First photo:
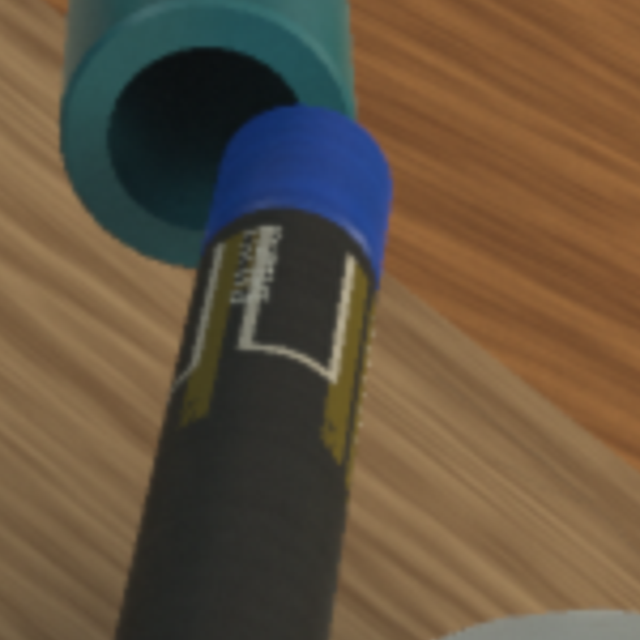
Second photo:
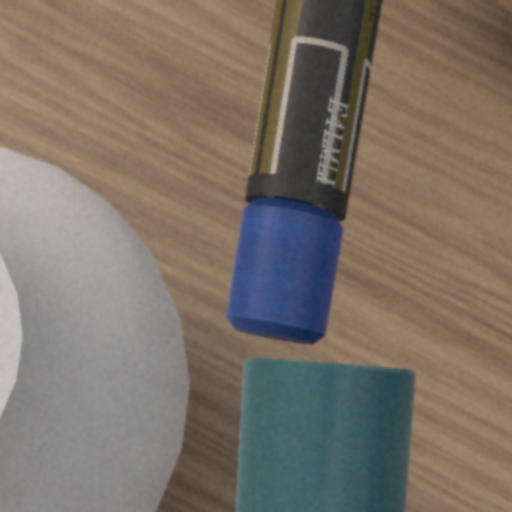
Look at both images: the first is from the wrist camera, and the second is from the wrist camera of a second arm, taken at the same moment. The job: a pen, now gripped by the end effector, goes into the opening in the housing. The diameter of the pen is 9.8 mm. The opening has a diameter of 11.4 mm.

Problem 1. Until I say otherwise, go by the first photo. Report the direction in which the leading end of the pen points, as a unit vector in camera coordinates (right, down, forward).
[0.08, -0.68, 0.73]
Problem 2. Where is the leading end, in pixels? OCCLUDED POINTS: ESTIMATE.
[307, 177]
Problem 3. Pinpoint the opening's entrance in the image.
[208, 141]
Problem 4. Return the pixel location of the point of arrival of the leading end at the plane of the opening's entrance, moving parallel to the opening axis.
[306, 158]
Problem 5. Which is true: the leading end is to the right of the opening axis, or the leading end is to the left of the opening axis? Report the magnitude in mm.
5.5 mm right
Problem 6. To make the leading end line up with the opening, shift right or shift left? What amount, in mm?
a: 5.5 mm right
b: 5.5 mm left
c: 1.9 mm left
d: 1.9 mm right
b
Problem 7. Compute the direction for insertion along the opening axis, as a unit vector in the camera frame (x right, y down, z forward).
[-0.03, -0.69, 0.73]
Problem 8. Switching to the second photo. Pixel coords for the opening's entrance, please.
[330, 363]
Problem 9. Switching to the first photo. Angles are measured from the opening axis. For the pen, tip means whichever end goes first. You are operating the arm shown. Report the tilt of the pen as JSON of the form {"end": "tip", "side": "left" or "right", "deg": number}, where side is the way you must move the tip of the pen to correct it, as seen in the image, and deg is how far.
{"end": "tip", "side": "left", "deg": 6}
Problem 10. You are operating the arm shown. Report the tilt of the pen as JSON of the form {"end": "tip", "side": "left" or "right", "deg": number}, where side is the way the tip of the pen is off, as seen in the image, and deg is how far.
{"end": "tip", "side": "right", "deg": 6}
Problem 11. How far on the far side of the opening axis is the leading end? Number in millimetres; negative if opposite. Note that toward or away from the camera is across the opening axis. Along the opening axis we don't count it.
+1.2
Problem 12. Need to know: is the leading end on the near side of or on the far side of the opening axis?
far side
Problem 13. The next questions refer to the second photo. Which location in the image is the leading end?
[274, 337]
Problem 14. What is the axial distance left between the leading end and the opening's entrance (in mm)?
2.1
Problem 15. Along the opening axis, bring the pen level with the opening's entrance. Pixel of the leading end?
[273, 359]
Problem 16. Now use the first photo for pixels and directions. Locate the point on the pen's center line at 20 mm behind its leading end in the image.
[272, 367]
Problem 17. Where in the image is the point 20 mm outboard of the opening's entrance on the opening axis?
[207, 328]
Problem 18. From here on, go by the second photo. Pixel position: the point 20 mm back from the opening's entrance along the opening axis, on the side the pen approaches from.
[344, 151]
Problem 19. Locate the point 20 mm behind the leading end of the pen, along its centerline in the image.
[309, 126]
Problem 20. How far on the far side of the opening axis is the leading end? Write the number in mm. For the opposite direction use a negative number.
-0.7
